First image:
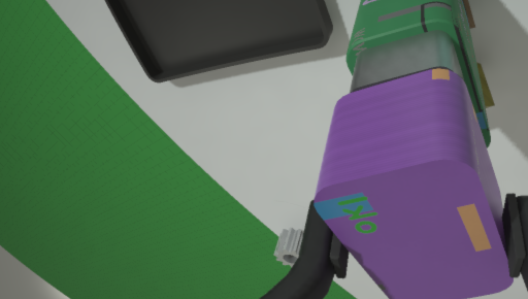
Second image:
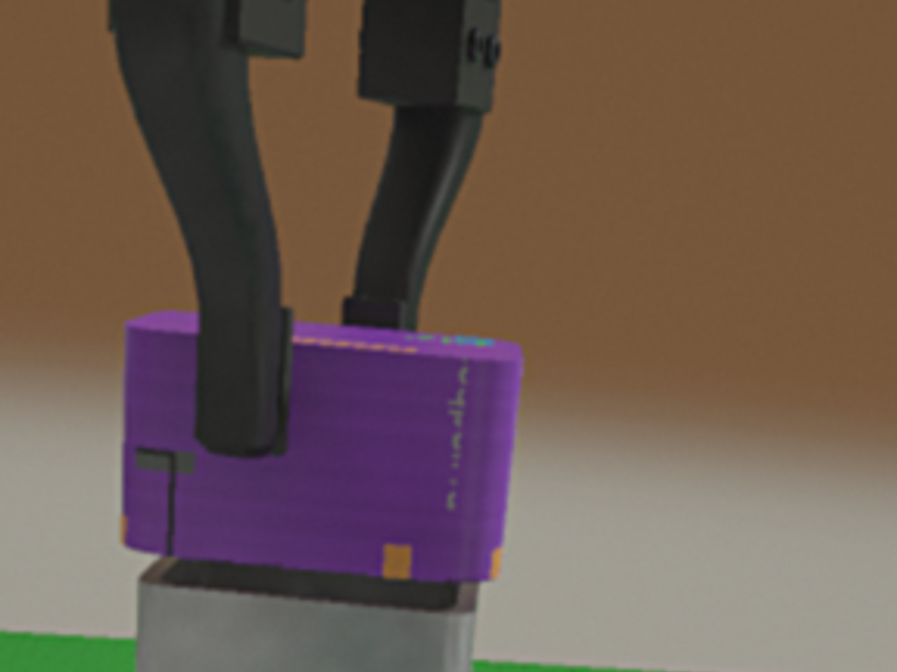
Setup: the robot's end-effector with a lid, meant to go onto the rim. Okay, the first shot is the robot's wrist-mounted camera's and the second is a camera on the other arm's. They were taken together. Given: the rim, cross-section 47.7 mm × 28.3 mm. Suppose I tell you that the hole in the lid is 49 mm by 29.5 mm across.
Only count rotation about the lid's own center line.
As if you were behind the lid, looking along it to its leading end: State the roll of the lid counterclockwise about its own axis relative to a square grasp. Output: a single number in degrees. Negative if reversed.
18
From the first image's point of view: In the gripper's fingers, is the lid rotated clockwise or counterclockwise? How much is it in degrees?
18 deg counterclockwise
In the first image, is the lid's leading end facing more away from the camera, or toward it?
Away
